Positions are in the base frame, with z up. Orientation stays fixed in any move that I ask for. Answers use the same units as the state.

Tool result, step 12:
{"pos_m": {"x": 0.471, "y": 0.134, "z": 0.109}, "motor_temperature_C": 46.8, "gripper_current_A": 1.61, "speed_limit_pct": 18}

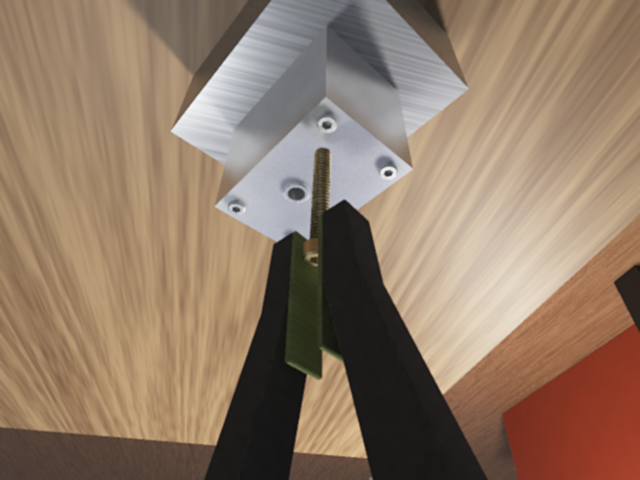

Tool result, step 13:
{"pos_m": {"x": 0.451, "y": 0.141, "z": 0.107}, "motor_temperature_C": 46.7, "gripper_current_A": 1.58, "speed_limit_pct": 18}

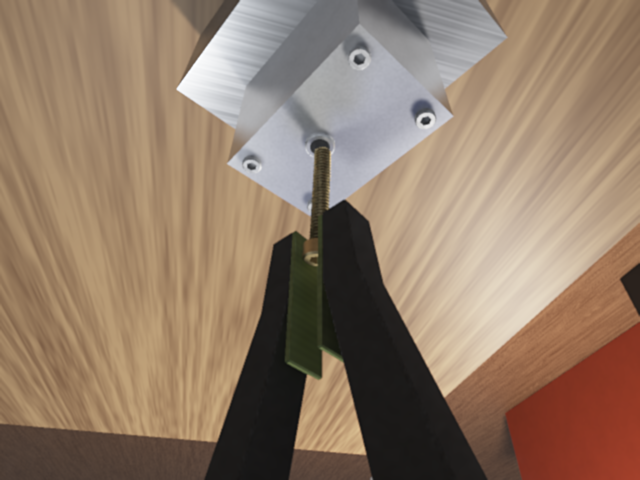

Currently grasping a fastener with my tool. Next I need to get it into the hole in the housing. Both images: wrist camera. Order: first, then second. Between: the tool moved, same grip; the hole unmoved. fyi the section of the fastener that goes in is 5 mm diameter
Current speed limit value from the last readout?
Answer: 18%

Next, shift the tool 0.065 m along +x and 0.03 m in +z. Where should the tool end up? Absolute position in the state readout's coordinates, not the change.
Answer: {"x": 0.516, "y": 0.141, "z": 0.137}

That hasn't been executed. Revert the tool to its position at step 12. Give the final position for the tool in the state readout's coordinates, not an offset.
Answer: {"x": 0.471, "y": 0.134, "z": 0.109}
